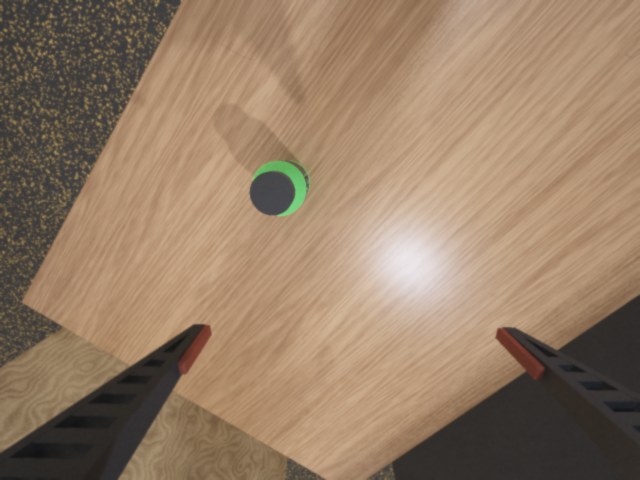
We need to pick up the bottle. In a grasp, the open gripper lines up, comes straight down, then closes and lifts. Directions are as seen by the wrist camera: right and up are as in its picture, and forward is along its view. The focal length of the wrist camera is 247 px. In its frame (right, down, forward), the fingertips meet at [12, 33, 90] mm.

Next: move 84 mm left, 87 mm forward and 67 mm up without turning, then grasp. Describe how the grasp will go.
A finger hits the bottle on the way in.
